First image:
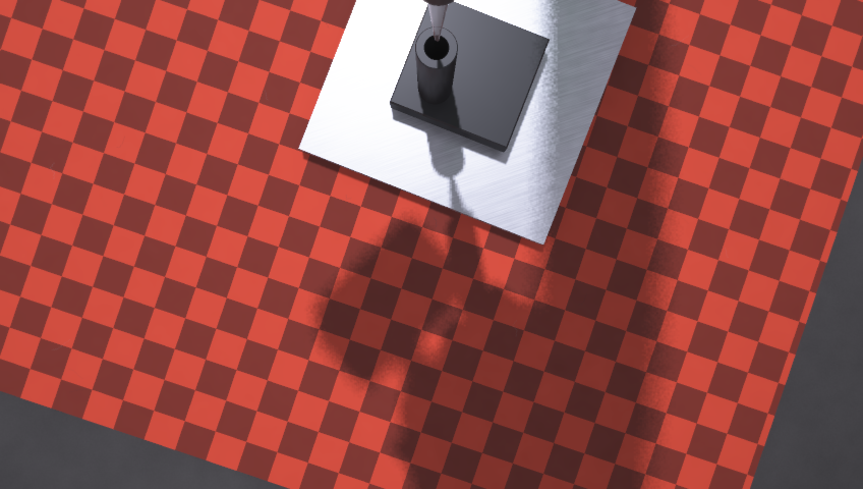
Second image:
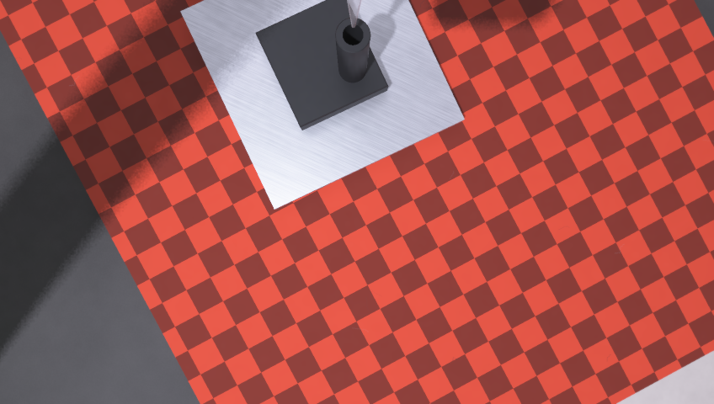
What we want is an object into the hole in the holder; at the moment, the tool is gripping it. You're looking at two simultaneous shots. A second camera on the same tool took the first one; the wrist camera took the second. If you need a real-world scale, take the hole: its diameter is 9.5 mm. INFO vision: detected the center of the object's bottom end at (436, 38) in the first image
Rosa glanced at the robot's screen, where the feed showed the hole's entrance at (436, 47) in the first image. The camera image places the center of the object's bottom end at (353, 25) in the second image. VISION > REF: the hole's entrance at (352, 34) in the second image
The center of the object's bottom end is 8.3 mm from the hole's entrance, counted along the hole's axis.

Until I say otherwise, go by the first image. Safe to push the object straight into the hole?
Yes. It's lined up and straight, so push it straight in.

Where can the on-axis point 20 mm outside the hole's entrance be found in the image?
(437, 22)

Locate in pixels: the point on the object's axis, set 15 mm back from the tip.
(437, 18)

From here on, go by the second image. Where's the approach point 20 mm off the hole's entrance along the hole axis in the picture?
(353, 13)

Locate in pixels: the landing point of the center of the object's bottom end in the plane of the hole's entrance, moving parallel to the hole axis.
(353, 34)

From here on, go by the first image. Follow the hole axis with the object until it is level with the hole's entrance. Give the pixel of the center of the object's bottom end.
(436, 48)
